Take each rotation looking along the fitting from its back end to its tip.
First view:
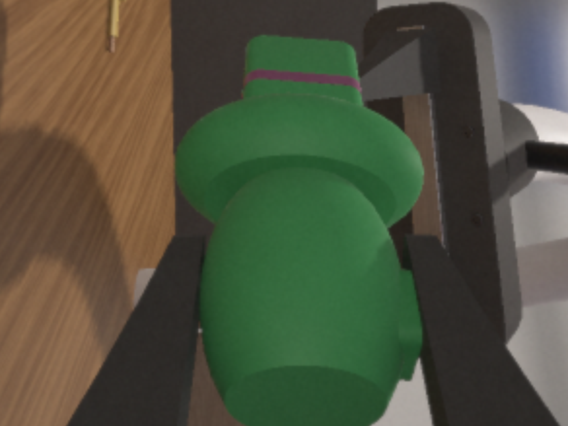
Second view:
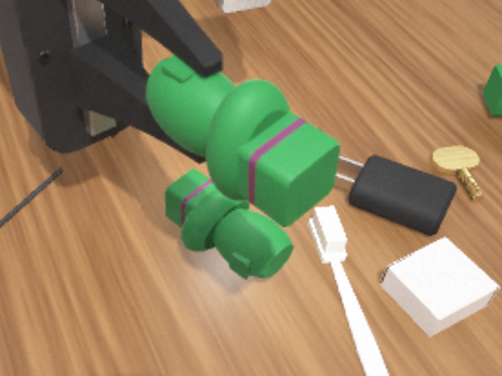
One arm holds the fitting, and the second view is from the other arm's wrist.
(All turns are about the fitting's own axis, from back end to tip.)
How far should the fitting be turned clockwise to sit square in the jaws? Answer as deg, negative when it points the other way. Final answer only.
-5
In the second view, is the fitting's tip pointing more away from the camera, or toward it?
Toward
